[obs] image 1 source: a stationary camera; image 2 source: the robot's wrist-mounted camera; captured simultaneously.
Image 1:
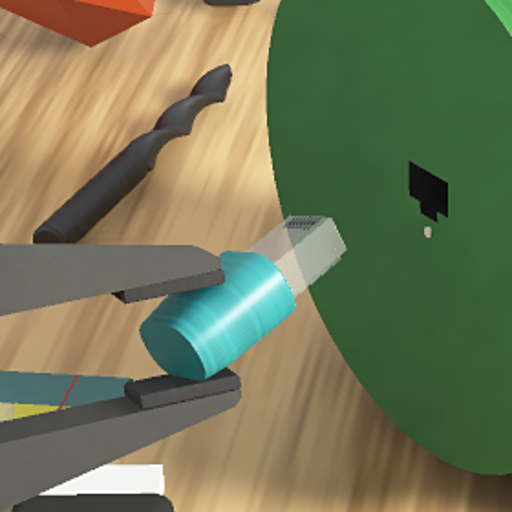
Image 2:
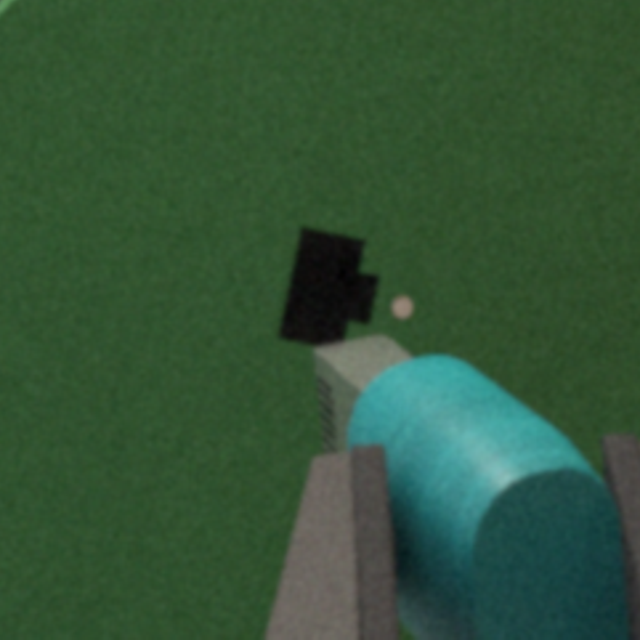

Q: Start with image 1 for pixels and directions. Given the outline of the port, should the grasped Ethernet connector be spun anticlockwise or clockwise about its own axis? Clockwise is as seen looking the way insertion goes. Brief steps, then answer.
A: Across its tip, its midline runs from (308, 210) to (330, 252)
Matched to the port, that would run from (313, 211) to (325, 251)
So it's rolled about 17° anticlockwise
So: clockwise
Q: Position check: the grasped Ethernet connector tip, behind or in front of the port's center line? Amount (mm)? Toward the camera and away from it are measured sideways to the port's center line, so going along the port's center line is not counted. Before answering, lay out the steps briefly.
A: Image 1: tip at (319, 231), port at (428, 189)
Image 2: tip at (354, 409), port at (321, 289)
Let g be the gap along the axis, d the offset away from image 1's camera, and s the offset downward in image 1
s ≈ 1.1 mm
In image 1 it looks 19.9 mm out along the axis: 0.86 g + 0.51 d = 19.9
In image 2 it looks 10.0 mm out along the axis: 0.41 g + 0.9 d - 0.15 s = 10.0
Solving: g = 22.5 mm, d = 1.0 mm
So: behind, 1.0 mm
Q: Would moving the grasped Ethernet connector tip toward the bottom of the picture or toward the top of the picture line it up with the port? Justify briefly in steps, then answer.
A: Tip at (319, 231), port at (428, 189)
Gap along the axis ≈ 22.5 mm
Pushed straight in, it lands at (427, 196)
Its miss has a component of 6.5 px toward the bottom of the picture
Scale that way ≈ 5.69 px/mm
Offset = 6.5 / 5.69 = 1.1 mm
So: up
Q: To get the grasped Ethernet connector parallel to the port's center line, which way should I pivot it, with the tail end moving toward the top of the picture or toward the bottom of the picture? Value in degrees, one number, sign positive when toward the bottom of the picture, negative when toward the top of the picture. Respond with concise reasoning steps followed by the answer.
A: Tip at (319, 231)
30 mm back along its center line: (196, 331)
If it were straight, that would be at (167, 281)
The difference has a component of 57.3 px toward the bottom of the picture
At about 6.0 px/mm, that's 57.3 / 6.0 = 9.5 mm
Its tail end leans asin(9.5 / 30) = 18° that way, so its tip points toward the top of the picture
So: -18
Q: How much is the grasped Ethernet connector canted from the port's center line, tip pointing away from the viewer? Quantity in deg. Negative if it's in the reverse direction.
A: 3
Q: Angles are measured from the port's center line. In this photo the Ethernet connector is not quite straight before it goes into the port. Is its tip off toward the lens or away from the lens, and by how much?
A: Away from the lens, 3°
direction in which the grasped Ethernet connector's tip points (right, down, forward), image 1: [0.71, -0.57, 0.41]
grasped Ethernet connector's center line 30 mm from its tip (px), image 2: (513, 559)
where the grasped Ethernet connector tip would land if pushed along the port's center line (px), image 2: (335, 295)
